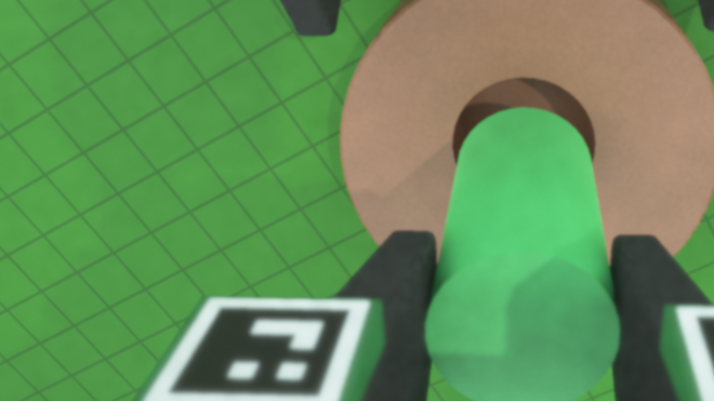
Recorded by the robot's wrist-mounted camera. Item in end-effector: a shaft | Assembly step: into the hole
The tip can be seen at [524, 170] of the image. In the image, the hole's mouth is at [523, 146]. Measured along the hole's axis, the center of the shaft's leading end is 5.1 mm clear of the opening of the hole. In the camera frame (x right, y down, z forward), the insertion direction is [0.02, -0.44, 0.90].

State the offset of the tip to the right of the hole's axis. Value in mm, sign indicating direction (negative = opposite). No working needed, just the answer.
+0.2

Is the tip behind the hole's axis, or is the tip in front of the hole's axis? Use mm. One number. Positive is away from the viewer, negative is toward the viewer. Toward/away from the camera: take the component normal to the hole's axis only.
+3.0

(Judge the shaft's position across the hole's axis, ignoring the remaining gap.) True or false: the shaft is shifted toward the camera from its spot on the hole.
False

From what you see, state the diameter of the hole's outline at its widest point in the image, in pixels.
143 px

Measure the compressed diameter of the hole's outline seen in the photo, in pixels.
131 px

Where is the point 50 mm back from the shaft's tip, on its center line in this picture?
[522, 321]

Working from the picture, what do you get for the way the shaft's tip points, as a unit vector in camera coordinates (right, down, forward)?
[0.02, -0.44, 0.90]

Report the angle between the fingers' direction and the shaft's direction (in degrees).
0°

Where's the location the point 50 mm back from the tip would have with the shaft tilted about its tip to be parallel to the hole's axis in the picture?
[521, 321]

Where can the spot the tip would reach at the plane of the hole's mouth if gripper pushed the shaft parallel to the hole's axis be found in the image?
[524, 160]
